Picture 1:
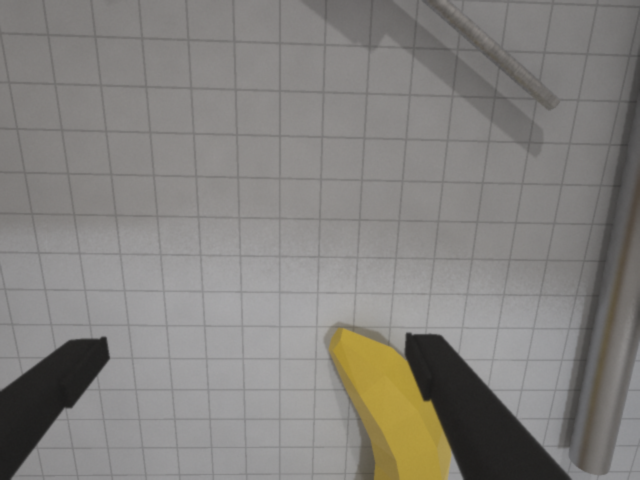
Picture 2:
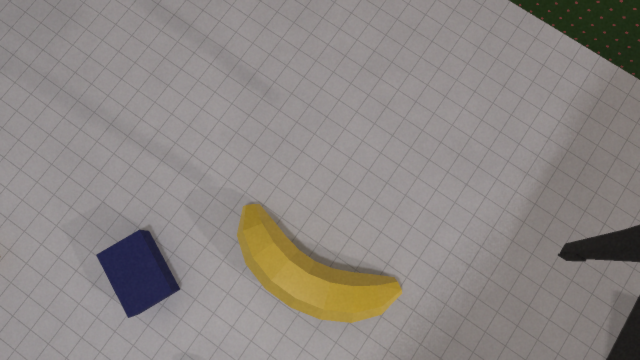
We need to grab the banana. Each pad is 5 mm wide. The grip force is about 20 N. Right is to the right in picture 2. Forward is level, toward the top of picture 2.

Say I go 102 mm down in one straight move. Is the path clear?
No
